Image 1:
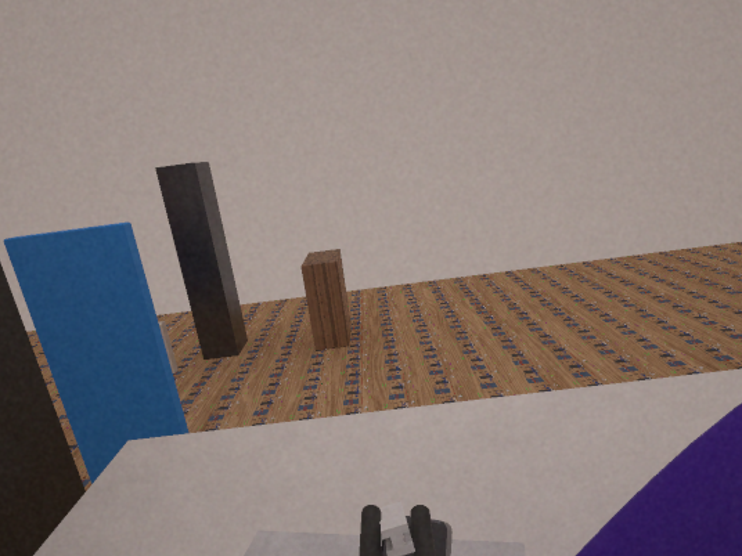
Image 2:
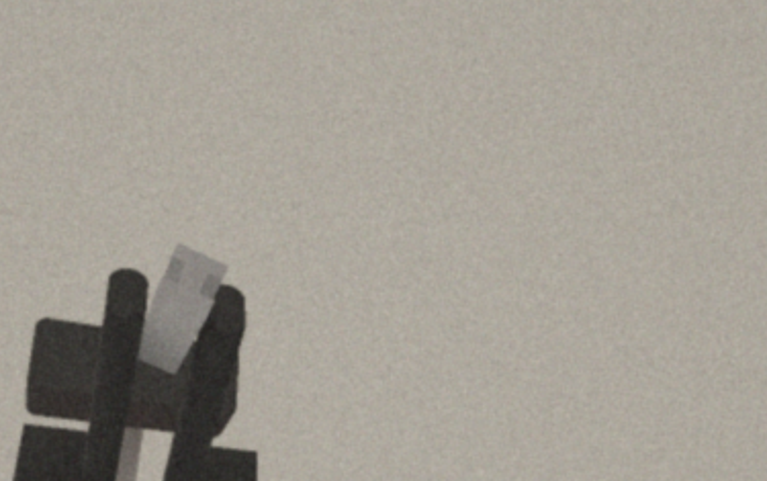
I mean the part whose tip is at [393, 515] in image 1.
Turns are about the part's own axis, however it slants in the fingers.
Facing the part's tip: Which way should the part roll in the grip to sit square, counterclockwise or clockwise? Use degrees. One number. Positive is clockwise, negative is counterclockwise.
-16
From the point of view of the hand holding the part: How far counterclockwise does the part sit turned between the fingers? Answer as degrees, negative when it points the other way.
16
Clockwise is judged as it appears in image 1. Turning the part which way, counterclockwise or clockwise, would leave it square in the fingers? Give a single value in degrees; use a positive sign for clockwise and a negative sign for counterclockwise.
16
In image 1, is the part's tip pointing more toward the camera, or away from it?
Away
